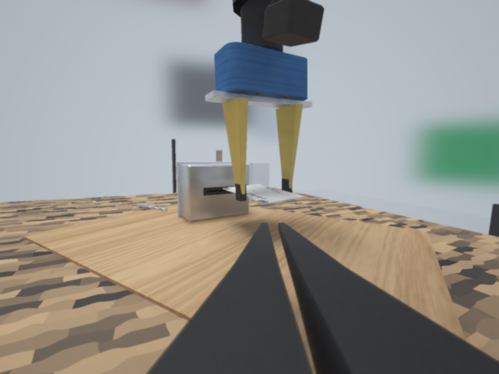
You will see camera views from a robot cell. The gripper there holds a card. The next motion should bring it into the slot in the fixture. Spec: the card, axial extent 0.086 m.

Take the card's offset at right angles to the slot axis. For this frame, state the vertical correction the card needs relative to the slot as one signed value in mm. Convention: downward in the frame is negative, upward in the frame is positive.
-10 mm
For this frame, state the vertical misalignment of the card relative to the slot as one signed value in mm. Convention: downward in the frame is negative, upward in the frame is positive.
+10 mm
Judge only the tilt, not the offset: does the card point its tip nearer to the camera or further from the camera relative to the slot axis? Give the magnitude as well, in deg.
Nearer, 2°
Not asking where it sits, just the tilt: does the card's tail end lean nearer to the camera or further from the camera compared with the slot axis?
Further
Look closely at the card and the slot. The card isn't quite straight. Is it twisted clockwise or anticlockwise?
anticlockwise
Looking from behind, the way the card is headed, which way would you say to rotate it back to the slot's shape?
Clockwise.
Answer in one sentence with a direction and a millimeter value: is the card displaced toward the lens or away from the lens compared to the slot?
It is displaced 9 mm away from the lens.
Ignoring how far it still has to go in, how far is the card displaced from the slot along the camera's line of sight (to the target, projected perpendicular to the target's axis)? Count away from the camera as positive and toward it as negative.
+9 mm
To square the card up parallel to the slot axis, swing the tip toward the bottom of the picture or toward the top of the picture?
Down
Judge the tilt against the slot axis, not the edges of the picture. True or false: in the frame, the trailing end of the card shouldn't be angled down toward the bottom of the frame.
True
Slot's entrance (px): (226, 190)
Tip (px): (241, 186)
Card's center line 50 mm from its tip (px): (264, 193)
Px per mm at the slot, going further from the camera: 0.7
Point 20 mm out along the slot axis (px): (233, 192)
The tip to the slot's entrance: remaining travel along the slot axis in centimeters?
Unclear from this far: about 0 to 3.2 cm. A closer look would help.
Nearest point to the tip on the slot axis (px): (233, 192)
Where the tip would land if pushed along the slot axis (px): (234, 184)
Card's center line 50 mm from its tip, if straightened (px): (263, 191)
